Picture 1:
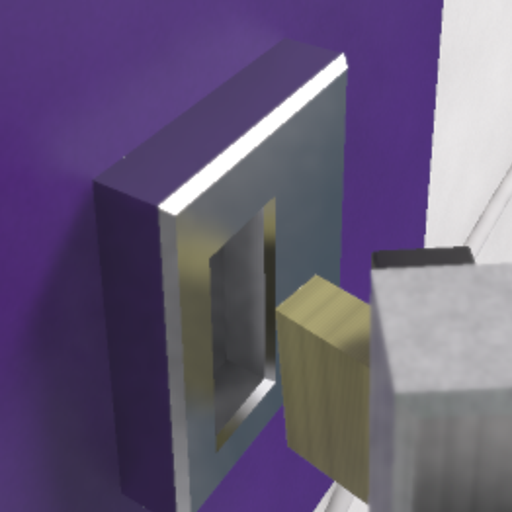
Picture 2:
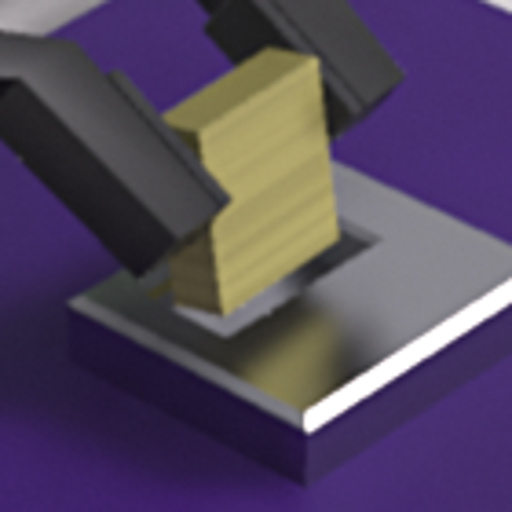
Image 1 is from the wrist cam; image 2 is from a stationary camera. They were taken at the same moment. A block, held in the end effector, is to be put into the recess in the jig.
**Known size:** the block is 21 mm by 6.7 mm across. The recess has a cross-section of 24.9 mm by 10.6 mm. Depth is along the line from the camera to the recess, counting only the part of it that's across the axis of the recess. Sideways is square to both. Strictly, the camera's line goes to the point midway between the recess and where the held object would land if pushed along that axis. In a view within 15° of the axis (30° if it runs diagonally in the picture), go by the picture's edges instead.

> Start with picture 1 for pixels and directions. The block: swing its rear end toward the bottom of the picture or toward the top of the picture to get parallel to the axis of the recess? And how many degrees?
up, 7°
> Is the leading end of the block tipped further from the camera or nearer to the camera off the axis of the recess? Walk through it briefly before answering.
If it were straight, the block would be seen about 69° from end-on
It's seen about 62° from end-on
Its rear end leans 69 - 62 = 7° nearer to the camera, so its leading end points further from the camera
So: further
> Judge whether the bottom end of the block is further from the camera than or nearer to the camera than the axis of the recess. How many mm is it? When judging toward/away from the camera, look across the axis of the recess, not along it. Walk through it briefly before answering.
Picture 1: leading end at (300, 361), recess at (245, 326)
Picture 2: leading end at (257, 273), recess at (264, 266)
Let g be the gap along the axis, d the offset away from picture 1's camera, and s the offset downward in picture 1
s ≈ 1.0 mm
In picture 1 it looks 7.1 mm out along the axis: 0.91 g + 0.41 d = 7.1
In picture 2 it looks -0.8 mm out along the axis: 0.83 g - 0.56 d - 0.02 s = -0.8
Solving: g = 4.3 mm, d = 7.8 mm
So: further, 7.8 mm
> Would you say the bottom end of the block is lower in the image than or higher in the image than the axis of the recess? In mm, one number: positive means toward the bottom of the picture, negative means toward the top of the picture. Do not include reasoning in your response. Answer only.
1.0
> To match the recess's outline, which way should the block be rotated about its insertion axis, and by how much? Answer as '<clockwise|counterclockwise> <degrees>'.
clockwise 4
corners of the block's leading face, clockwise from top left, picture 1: (273, 308), (314, 273), (323, 408), (285, 445)
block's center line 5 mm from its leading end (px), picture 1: (334, 384)
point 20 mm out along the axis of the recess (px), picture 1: (417, 404)
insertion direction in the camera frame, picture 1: [-0.82, -0.22, 0.53]
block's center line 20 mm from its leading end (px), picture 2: (236, 110)
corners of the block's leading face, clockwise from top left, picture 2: (174, 306), (290, 228), (338, 240), (223, 318)
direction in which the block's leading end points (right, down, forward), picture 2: [0.19, 0.89, 0.41]
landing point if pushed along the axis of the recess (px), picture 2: (256, 304)
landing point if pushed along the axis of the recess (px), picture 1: (267, 346)
